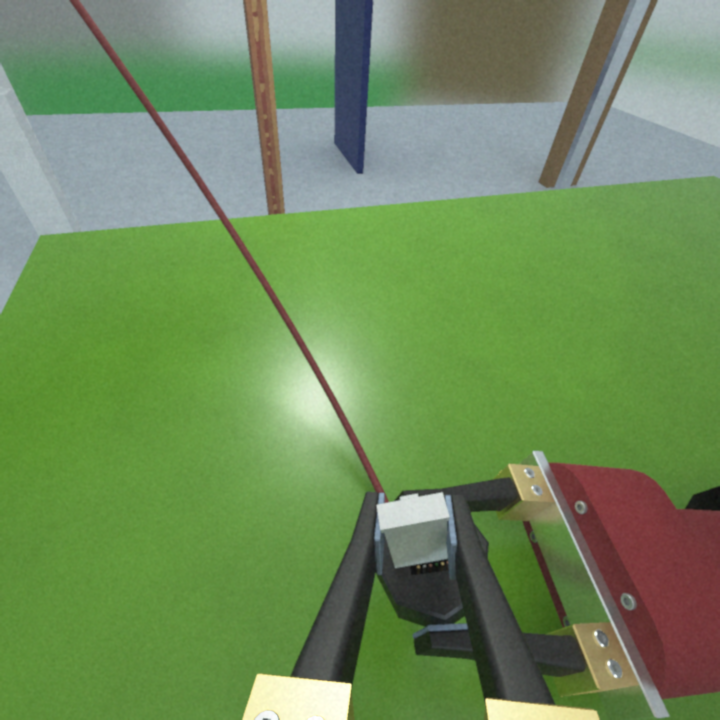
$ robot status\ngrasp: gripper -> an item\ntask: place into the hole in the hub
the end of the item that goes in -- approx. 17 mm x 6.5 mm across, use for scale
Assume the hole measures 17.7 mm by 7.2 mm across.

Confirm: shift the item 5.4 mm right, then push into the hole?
Not yet. Swing the item's back end 5° right and 2° towards the camera, pivoting on its leading end. Then make that move, and slide it straight in.
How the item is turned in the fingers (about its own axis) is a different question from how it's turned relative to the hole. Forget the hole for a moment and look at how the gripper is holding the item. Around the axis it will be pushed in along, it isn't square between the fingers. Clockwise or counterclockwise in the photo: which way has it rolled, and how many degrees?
counterclockwise, 12 degrees
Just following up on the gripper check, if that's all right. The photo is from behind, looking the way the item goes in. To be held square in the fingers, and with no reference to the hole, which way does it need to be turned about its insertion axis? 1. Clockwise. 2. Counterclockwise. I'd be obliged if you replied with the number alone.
1
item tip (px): [419, 552]
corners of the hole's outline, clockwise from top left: [407, 551], [459, 544], [466, 567], [411, 575]
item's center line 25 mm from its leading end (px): [413, 518]
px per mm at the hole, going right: 3.2
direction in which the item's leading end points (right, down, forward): [0.18, 0.72, 0.67]
